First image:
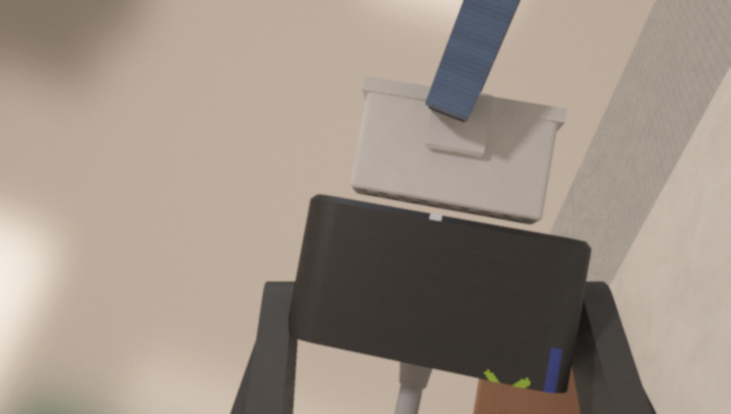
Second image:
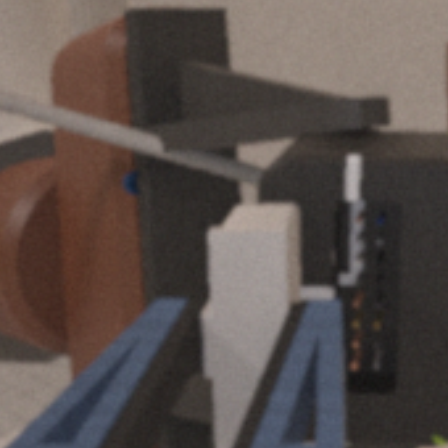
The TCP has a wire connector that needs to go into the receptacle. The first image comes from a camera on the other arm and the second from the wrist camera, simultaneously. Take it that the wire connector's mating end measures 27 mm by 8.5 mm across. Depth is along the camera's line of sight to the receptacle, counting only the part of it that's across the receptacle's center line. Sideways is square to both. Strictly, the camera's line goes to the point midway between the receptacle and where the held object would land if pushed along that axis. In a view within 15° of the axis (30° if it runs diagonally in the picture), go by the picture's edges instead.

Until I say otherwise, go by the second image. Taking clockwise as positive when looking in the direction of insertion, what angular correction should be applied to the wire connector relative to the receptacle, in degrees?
2.4°
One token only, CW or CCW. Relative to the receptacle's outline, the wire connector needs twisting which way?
CW
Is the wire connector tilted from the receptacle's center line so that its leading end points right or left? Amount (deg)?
left, 3.4°
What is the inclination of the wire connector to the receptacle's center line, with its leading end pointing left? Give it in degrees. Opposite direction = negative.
3.4
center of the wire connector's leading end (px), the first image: (443, 206)
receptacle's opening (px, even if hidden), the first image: (442, 218)
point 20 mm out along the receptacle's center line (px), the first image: (463, 98)
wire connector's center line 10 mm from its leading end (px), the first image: (455, 138)
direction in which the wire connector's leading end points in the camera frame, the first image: [-0.19, 0.98, -0.09]
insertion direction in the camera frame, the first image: [-0.18, 0.98, -0.03]
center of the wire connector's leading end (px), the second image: (269, 300)
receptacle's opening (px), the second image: (366, 297)
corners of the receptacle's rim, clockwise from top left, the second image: (335, 199), (402, 201), (396, 394), (330, 392)
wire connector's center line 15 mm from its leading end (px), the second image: (251, 343)
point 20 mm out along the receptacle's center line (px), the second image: (346, 355)
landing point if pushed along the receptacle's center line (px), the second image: (271, 297)
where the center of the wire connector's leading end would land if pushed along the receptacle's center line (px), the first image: (441, 215)
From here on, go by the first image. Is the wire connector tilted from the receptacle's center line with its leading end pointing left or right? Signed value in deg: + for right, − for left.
-0.1
